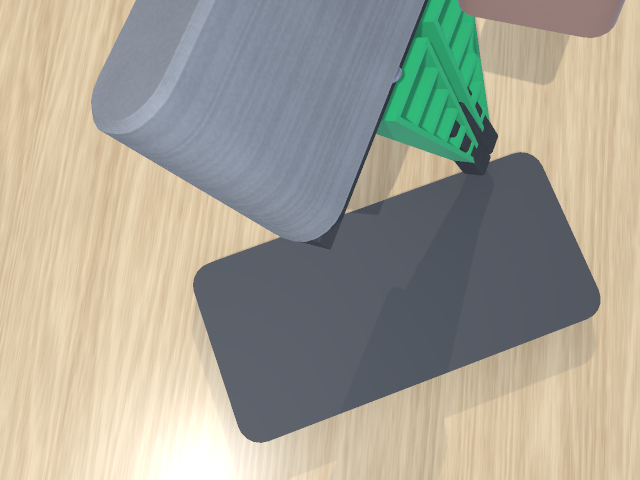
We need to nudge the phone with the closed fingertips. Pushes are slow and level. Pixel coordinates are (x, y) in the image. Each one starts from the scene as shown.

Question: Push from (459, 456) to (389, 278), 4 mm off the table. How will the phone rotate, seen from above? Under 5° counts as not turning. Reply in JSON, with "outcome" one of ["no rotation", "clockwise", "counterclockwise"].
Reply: {"outcome": "no rotation"}

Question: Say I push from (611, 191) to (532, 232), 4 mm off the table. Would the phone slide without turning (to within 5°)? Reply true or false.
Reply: true

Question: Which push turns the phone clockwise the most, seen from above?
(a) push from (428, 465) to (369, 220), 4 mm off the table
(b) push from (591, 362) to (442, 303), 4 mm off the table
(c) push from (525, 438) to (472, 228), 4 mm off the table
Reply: (a)

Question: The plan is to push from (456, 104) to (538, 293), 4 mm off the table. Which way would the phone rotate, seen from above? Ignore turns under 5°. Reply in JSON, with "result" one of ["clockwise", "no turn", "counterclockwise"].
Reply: {"result": "clockwise"}

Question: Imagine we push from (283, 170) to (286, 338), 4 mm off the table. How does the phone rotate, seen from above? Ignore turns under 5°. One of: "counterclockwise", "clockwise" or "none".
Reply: counterclockwise

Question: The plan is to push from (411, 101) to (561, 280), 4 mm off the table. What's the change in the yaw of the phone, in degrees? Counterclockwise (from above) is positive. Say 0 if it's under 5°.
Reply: -36
